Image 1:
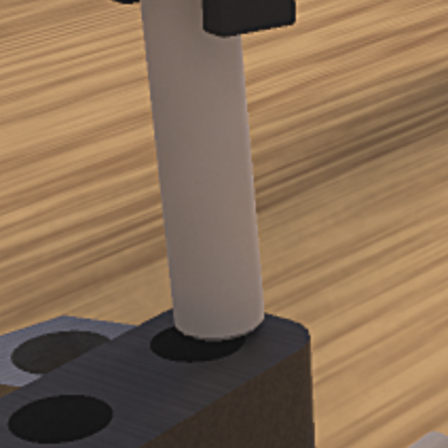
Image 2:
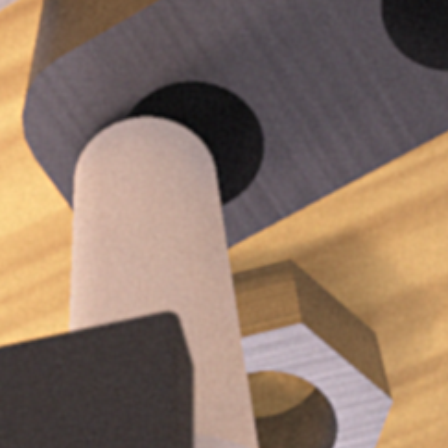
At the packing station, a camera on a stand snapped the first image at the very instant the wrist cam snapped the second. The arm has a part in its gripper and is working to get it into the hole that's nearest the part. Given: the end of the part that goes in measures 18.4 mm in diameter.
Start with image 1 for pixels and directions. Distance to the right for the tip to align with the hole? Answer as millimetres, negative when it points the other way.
-5
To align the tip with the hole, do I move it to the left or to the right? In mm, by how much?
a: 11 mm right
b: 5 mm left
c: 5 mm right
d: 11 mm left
b
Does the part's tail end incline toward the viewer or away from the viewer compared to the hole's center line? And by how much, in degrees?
1° toward
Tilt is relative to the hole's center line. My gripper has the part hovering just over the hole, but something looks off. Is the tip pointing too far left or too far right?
Too far right.
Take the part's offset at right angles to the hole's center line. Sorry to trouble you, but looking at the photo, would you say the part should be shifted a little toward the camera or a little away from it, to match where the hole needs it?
toward
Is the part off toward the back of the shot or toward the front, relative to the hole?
Toward the back
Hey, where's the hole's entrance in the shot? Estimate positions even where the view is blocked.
[197, 341]
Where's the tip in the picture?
[220, 323]
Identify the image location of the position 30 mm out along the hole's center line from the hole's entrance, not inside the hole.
[187, 201]
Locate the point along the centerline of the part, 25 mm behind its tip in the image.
[209, 208]
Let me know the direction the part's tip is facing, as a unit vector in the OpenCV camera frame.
[0.06, 0.92, 0.39]
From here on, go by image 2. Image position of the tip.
[145, 177]
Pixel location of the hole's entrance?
[191, 148]
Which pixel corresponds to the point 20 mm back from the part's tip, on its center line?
[149, 255]
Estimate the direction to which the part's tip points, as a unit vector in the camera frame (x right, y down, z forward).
[-0.06, -0.42, 0.91]
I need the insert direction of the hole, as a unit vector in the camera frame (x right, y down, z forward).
[-0.03, -0.42, 0.91]
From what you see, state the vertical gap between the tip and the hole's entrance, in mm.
1
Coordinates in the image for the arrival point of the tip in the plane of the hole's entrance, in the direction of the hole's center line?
[145, 172]
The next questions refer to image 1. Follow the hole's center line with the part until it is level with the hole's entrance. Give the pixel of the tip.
[220, 329]
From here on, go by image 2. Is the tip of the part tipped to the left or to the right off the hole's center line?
Left
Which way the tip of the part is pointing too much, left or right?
It points too much to the left.
